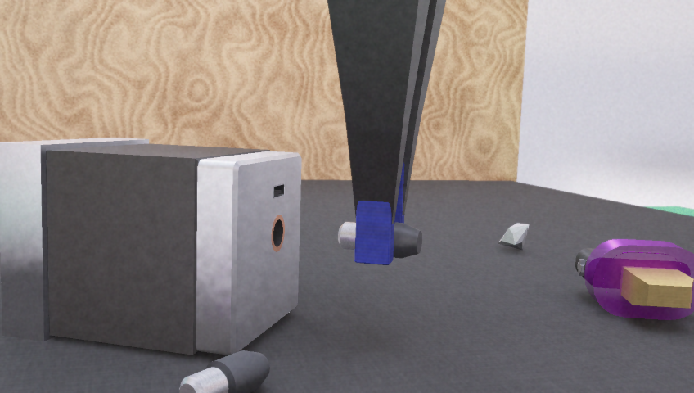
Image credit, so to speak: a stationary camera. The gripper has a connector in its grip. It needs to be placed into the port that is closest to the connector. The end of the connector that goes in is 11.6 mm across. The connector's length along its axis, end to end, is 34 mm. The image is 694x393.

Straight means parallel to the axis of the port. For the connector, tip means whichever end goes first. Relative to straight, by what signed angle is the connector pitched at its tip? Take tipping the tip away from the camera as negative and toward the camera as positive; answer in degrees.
-4°

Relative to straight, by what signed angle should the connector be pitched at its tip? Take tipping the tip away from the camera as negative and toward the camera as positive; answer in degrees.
+4°

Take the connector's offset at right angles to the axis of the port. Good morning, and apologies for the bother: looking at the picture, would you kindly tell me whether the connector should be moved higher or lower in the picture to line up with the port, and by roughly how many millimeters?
Lower, by 1.6 mm

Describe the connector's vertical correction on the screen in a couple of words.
Move it down
